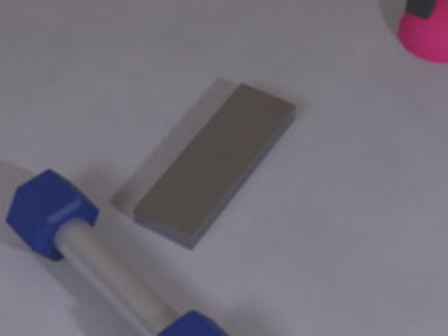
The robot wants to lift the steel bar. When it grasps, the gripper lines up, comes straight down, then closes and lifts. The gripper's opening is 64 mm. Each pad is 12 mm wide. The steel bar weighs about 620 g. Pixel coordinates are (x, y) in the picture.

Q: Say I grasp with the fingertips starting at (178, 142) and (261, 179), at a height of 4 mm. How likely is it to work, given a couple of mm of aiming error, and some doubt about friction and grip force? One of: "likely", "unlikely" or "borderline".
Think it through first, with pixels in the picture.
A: Way in: clear.
The fingers overlap it by 10 mm from their tips.
Width at the pads: 42 mm
Once gripped, the pads press on it head-on.
Weight: about 620 g
Center of mass: (218, 161), 4 mm horizontally from the middle of where it's gripped
The pads can hold that.
Answer: likely
